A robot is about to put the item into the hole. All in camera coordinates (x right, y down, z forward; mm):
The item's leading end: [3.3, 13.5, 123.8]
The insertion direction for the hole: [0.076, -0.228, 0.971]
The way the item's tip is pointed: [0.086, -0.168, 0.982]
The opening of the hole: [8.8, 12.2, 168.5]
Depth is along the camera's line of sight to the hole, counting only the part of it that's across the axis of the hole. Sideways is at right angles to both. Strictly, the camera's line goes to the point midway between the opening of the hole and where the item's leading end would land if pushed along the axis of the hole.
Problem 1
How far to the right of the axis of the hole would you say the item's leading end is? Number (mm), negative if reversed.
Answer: -3.0
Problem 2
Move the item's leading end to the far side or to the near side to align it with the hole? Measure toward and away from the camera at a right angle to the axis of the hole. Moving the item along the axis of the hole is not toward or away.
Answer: far side
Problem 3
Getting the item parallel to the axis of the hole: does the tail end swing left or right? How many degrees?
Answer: right, 1 deg
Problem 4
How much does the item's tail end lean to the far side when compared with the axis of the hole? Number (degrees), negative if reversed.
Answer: -3
